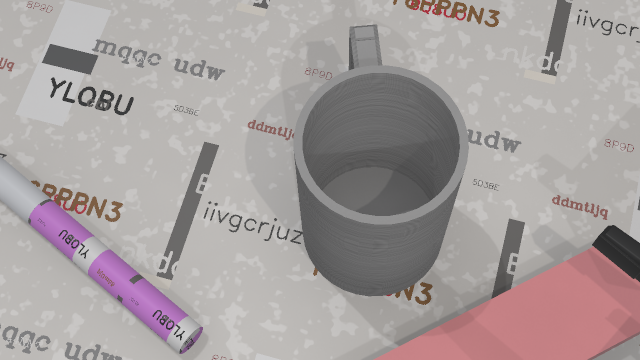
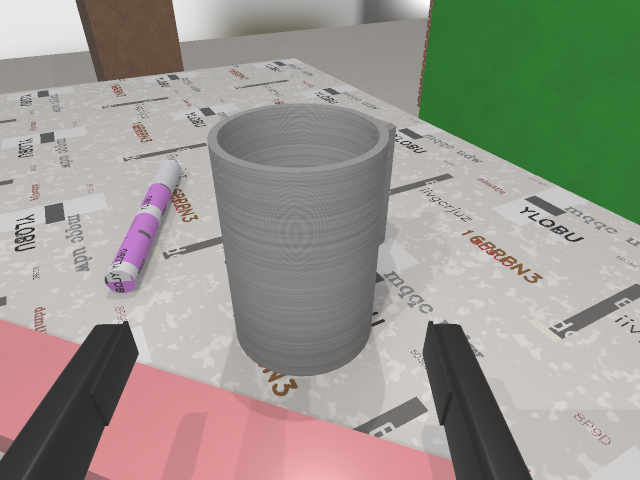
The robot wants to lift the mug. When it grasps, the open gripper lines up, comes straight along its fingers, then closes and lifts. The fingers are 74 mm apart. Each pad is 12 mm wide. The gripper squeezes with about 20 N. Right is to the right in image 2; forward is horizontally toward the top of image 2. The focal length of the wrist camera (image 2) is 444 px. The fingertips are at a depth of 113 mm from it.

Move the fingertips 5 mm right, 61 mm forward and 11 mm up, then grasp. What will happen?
It slips out as the fingers close.

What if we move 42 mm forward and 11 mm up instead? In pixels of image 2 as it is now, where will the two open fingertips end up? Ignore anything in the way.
(170, 214) and (404, 214)

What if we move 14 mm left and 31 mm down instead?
(112, 409) and (364, 409)

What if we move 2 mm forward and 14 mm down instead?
(148, 367) and (416, 367)

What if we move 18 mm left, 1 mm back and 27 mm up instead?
(17, 254) and (358, 253)
